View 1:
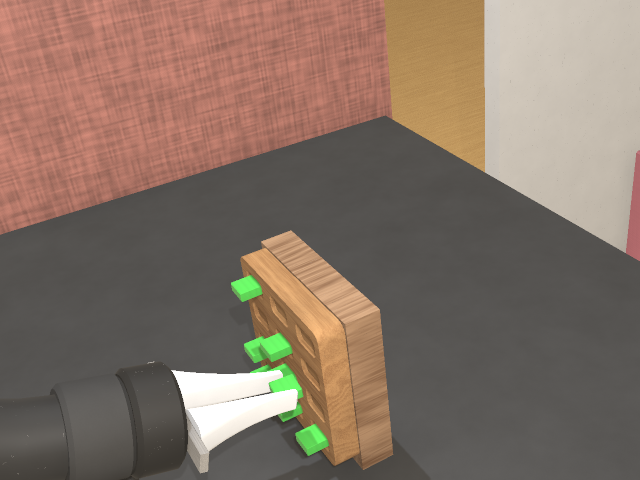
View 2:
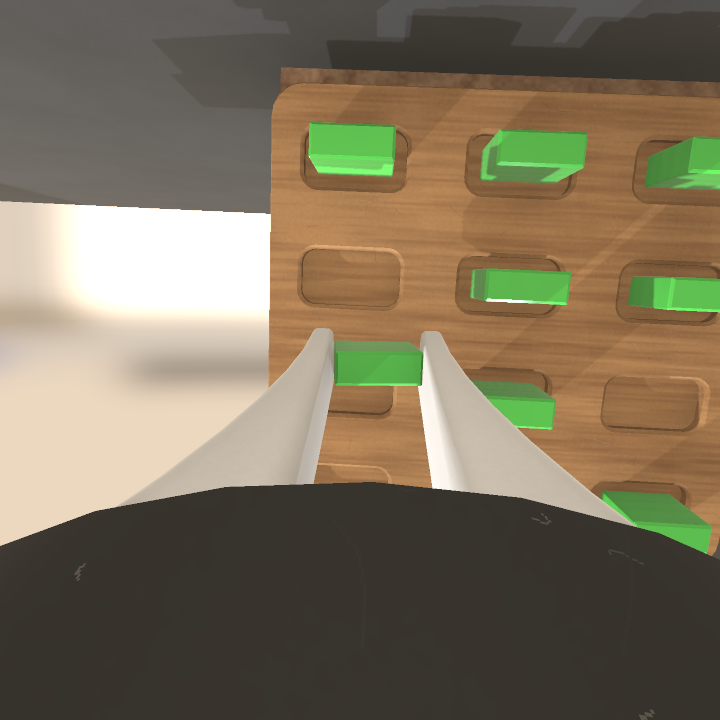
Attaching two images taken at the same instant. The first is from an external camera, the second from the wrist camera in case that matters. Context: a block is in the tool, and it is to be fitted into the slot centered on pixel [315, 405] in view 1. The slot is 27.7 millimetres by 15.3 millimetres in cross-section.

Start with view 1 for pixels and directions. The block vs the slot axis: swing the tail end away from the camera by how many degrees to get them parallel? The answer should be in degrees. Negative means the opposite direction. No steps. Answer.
-5
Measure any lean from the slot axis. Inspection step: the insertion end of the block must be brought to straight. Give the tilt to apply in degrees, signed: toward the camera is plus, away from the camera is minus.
-5°
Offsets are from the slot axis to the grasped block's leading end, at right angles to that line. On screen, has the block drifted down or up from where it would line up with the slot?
Up
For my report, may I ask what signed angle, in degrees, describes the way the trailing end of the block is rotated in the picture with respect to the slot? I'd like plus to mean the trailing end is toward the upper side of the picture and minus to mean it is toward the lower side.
+4°
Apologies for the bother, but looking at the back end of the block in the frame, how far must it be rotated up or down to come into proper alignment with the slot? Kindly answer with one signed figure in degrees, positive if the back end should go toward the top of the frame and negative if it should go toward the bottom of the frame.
-4°
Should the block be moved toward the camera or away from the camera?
away from the camera
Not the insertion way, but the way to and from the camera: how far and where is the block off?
9 mm too close to the camera
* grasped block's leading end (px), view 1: (298, 385)
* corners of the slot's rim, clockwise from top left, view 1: (305, 388), (323, 408), (325, 423), (308, 402)
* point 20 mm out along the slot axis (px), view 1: (292, 416)
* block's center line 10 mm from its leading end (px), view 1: (285, 389)
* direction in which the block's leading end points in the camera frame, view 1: [0.92, -0.29, 0.27]
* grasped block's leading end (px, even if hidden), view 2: (371, 355)
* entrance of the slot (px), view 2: (350, 278)
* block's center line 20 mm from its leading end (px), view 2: (379, 369)
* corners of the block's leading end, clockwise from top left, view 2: (335, 342), (407, 343), (406, 368), (335, 367)
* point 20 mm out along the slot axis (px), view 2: (345, 278)
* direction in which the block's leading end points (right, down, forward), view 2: [-0.07, -0.17, 0.98]
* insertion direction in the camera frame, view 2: [0.04, -0.17, 0.98]
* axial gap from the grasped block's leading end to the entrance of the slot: 8 mm
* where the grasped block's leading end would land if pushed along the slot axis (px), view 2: (371, 350)
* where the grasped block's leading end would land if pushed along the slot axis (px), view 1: (307, 380)
